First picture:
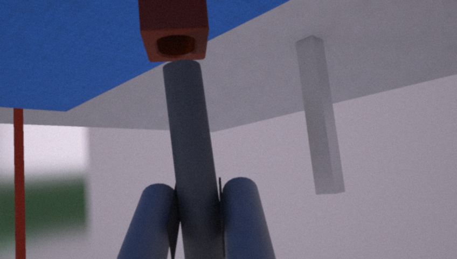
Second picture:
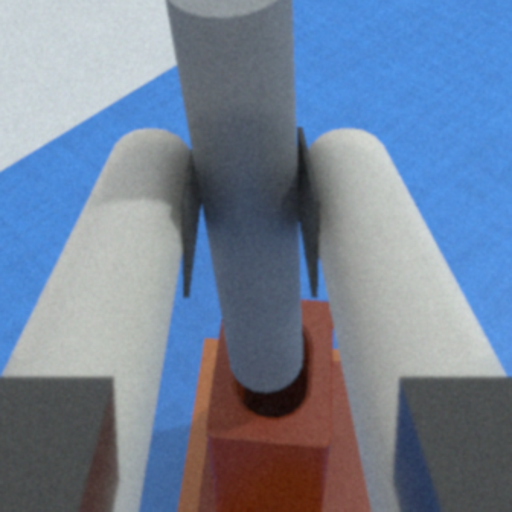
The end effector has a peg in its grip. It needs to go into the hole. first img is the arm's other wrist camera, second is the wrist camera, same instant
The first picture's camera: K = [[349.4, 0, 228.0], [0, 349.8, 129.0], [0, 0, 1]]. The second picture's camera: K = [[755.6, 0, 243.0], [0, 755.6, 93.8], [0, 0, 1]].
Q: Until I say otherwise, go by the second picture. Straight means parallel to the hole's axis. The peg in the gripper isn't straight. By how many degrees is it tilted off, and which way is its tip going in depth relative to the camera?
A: 3°, tip away from the camera
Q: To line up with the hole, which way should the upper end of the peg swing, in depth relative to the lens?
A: Away from the lens
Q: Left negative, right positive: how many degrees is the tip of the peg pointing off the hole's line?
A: 2°
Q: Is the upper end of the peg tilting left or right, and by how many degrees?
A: Left, 2 degrees
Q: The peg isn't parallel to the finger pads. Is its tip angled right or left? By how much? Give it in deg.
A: Right, 4 deg
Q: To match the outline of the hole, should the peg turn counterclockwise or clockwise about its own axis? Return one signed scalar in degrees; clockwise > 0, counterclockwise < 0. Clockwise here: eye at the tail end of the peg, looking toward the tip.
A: 6
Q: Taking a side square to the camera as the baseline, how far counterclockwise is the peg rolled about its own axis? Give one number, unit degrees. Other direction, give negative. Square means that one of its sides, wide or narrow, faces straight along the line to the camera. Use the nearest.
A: -4
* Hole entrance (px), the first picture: (176, 47)
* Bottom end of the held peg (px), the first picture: (182, 70)
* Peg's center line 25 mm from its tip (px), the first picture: (190, 132)
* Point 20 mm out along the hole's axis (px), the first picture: (180, 96)
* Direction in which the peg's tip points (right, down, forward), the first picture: [-0.14, -0.97, 0.19]
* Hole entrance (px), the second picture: (273, 363)
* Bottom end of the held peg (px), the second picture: (265, 337)
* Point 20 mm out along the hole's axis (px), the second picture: (273, 311)
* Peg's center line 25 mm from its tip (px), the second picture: (258, 269)
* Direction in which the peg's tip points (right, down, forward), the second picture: [0.07, 0.70, 0.71]
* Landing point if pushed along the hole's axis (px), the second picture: (265, 361)
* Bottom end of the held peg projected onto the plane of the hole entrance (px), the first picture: (180, 47)
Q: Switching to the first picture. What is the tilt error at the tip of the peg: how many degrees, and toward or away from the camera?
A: 3° away from the camera
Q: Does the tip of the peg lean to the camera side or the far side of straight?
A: It leans to the far side, by 3°.
